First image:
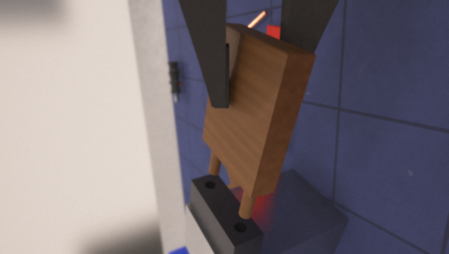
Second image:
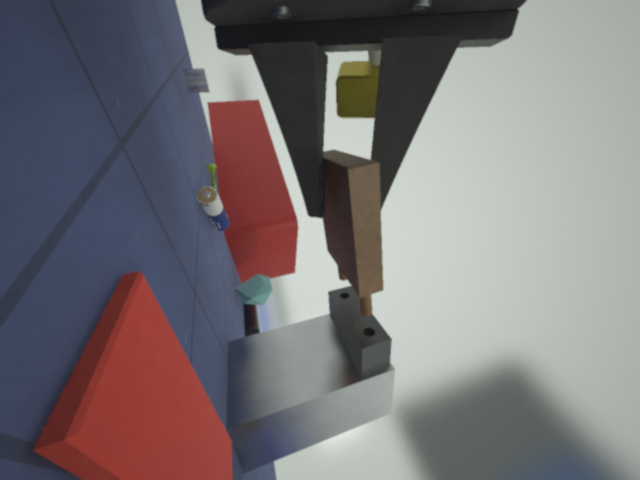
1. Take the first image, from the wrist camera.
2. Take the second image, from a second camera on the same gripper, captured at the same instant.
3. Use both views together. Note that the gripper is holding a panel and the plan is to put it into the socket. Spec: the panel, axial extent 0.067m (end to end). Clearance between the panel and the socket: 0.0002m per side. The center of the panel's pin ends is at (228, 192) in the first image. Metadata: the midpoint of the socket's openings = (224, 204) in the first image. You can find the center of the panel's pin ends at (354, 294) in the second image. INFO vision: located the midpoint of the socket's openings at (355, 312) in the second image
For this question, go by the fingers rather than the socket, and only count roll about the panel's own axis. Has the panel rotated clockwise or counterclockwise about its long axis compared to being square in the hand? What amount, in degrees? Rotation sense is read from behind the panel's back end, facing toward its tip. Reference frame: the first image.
Counterclockwise, 27 degrees

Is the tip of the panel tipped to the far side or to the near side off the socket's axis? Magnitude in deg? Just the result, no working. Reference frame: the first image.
Near side, 4 degrees

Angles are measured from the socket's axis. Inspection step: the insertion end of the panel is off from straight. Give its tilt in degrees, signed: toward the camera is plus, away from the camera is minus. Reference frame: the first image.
4°

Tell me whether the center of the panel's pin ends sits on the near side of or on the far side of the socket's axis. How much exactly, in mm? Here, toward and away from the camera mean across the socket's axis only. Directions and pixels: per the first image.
Near side, 1.9 mm

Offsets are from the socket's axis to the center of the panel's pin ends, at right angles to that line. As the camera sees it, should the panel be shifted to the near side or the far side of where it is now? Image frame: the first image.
the far side
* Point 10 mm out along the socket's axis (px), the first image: (226, 188)
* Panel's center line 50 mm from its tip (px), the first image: (250, 85)
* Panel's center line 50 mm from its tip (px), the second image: (344, 200)
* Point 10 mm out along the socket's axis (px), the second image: (355, 296)
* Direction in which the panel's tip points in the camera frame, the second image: [0.15, 0.88, 0.45]
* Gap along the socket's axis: 9.8 mm
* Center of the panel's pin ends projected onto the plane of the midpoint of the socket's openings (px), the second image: (354, 309)
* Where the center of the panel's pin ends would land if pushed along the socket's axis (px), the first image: (226, 207)
